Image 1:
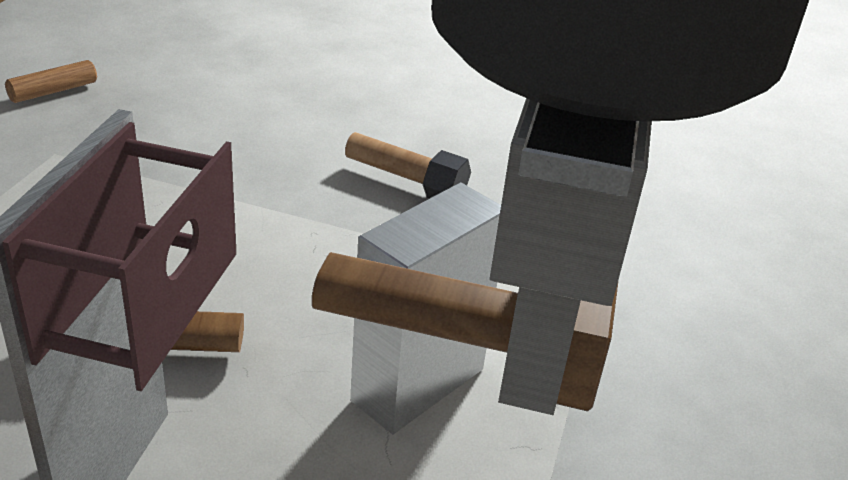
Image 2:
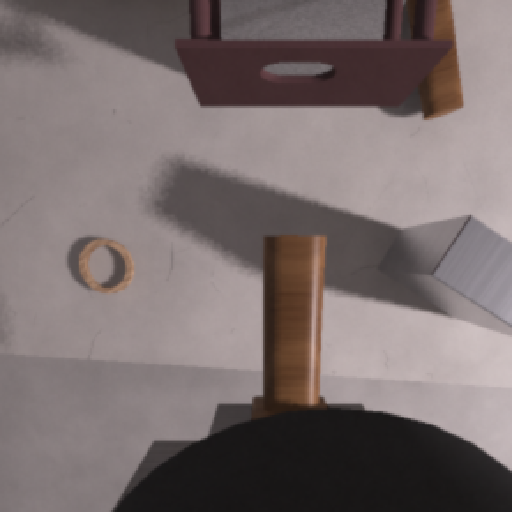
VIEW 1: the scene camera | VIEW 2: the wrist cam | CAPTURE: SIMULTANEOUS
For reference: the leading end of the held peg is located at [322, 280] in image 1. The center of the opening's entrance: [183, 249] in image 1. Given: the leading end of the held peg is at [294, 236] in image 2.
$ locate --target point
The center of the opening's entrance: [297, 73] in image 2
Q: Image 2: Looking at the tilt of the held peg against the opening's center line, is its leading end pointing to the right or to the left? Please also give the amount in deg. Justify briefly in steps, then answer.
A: Leading end at [294, 236]
50 mm back along its center line: [291, 394]
If it were straight, that would be at [291, 395]
The difference has a component of 0.1 px to the left
At about 2.99 px/mm, that's 0.1 / 2.99 = 0.0 mm
Its rear end leans asin(0.0 / 50) = 0° that way
Answer: 0°
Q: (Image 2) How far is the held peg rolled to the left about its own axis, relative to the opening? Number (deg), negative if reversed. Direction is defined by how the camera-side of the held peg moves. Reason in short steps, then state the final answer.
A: Across its leading end, its midline runs from [263, 236] to [325, 236]
Matched to the opening, that would run from [263, 236] to [325, 236]
So it's rolled about 0°
Answer: 0
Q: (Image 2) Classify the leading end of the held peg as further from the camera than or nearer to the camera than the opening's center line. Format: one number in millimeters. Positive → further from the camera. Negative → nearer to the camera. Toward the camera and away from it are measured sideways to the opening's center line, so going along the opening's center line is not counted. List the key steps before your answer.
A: Image 2: leading end at [294, 236], opening at [297, 73]
Image 1: leading end at [322, 280], opening at [183, 249]
Let g be the gap along the axis, d the offset away from image 2's camera, and s the offset to the right in image 2
s ≈ 0.0 mm
In image 2 it looks 39.3 mm out along the axis: 0.95 g + 0.32 d = 39.3
In image 1 it looks 0.1 mm across the axis (down is positive): 0.72 d - 0.7 s = 0.1
Solving: g = 41.3 mm, d = 0.1 mm
Answer: 0.1
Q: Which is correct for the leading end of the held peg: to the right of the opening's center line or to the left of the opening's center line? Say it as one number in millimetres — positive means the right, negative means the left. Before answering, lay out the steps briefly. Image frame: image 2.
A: Leading end at [294, 236], opening at [297, 73]
Gap along the axis ≈ 41.5 mm
Pushed straight in, it lands at [297, 73]
Its miss has a component of 0.0 px to the left
Scale that way ≈ 3.7 px/mm
Offset = 0.0 / 3.7 = 0.0 mm
Answer: 0.0
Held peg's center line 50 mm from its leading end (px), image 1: [499, 319]
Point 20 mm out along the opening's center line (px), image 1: [249, 263]
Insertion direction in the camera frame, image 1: [-0.97, -0.20, 0.14]
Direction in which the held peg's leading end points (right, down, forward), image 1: [-0.97, -0.21, 0.15]
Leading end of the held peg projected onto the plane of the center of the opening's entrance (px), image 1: [183, 249]
